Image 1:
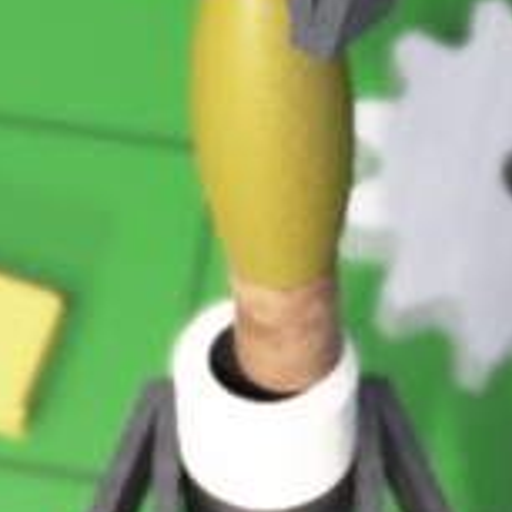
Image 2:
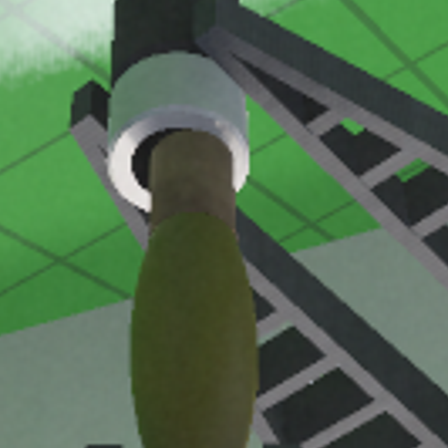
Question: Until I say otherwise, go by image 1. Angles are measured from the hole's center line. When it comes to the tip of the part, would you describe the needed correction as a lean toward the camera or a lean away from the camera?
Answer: Toward

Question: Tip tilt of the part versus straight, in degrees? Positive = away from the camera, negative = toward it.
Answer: +2°

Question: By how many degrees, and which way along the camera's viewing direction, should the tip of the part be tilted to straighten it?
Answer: 2° toward the camera

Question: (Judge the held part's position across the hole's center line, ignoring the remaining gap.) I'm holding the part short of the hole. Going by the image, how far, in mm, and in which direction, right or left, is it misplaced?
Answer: 1.5 mm, right

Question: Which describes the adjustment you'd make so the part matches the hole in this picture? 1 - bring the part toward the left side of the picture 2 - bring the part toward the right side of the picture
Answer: 1

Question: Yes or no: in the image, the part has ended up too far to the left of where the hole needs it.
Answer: No

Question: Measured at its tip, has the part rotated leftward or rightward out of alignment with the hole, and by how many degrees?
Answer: Rightward, 2°
